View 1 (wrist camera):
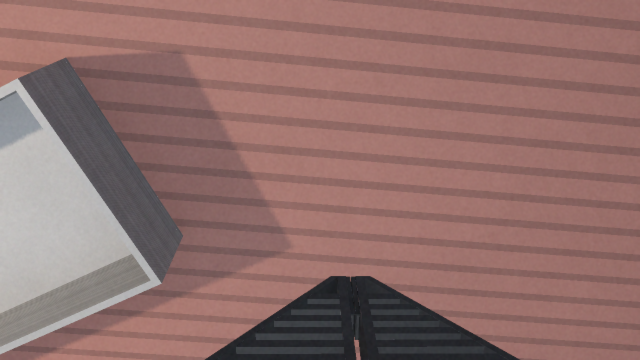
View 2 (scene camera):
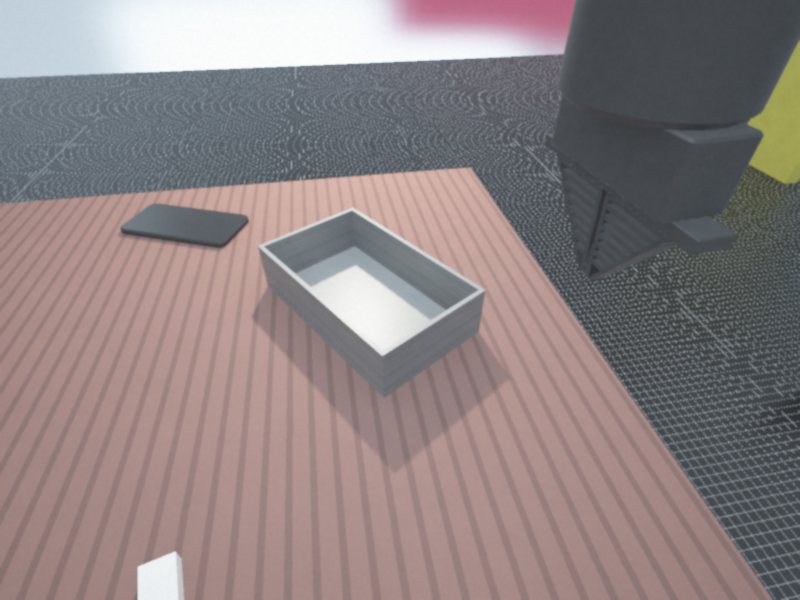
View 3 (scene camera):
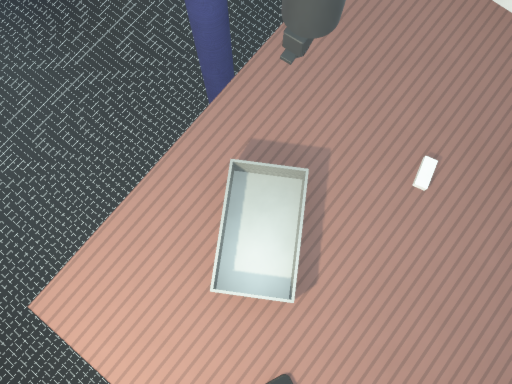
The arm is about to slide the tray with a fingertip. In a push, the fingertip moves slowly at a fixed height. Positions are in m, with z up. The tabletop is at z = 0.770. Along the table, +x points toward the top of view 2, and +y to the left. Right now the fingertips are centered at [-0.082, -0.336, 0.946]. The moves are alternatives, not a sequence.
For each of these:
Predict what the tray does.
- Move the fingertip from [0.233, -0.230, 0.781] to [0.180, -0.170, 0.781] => It slides, and turns counterclockwise by about 20° (seen from above).
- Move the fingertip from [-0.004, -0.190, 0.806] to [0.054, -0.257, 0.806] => It slides, and turns counterclockwise by about 30° (seen from above).
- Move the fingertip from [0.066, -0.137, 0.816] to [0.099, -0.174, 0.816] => It slides, and turns clockwise by about 15° (seen from above).
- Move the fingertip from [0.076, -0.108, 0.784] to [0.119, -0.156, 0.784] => It slides, and turns clockwise by about 20° (seen from above).
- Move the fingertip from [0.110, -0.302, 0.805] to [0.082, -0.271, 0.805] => It slides, and turns clockwise by about 15° (seen from above).
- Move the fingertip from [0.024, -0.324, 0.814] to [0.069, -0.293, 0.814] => It slides, and turns counterclockwise by about 10° (seen from above).
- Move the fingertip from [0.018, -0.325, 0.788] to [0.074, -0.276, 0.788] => It slides, and turns counterclockwise by about 15° (seen from above).
